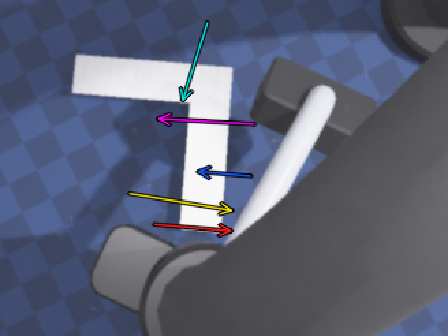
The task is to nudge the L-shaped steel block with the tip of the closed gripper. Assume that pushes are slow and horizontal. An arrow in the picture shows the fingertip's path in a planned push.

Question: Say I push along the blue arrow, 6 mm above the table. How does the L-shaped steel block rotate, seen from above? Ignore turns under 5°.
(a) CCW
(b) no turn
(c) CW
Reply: c
